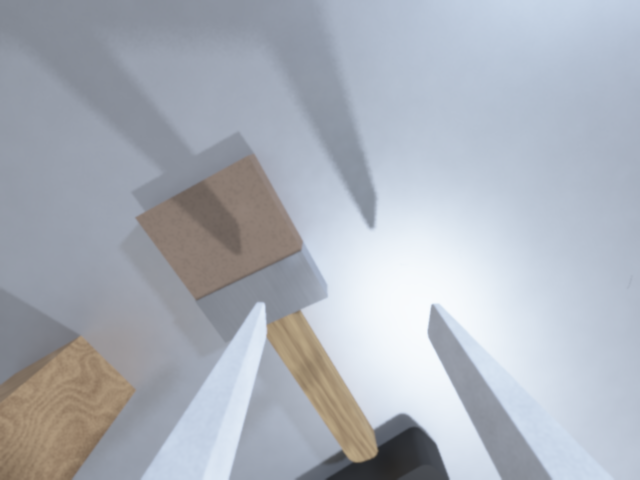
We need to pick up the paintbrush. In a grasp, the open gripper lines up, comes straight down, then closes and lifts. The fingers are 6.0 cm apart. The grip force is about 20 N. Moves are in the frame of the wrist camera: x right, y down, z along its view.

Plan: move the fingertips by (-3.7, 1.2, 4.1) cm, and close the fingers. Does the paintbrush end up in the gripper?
Yes.

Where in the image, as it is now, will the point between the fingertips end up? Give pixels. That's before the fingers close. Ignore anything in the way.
(266, 319)

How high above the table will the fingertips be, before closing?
0.5 cm
